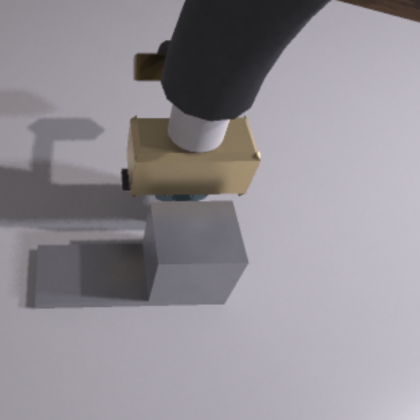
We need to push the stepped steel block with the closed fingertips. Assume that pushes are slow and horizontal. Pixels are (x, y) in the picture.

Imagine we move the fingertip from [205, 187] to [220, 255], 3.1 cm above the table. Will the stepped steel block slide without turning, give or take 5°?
No
